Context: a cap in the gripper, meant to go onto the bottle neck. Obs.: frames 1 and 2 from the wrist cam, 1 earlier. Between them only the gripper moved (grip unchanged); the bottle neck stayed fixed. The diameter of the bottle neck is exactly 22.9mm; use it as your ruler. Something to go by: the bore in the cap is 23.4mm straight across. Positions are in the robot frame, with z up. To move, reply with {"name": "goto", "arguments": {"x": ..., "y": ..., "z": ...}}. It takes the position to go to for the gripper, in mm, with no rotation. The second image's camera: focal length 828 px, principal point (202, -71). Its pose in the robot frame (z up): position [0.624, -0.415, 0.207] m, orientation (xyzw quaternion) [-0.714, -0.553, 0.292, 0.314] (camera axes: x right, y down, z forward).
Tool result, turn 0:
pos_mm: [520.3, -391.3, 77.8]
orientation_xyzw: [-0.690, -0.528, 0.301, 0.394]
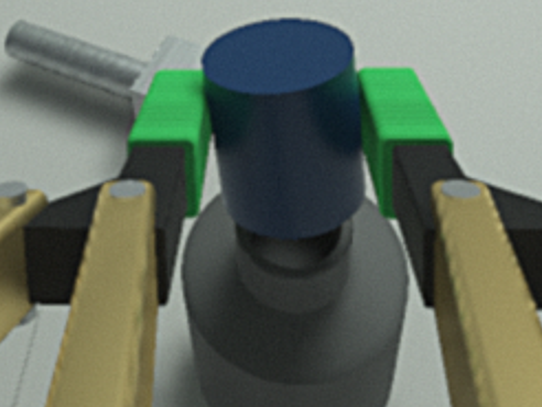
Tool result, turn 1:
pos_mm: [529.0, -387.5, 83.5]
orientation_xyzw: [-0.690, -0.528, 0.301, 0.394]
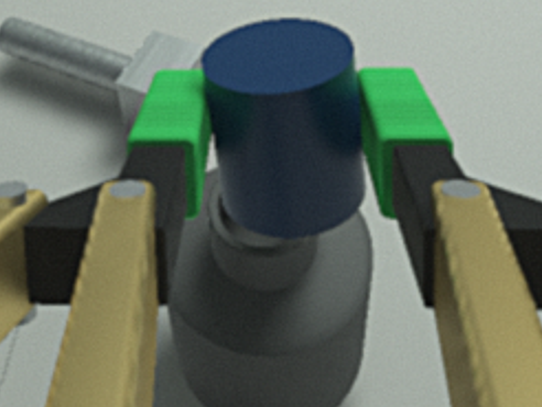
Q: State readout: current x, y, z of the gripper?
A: [529.0, -387.5, 83.5]
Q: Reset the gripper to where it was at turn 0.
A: {"name": "goto", "arguments": {"x": 520.3, "y": -391.3, "z": 77.8}}
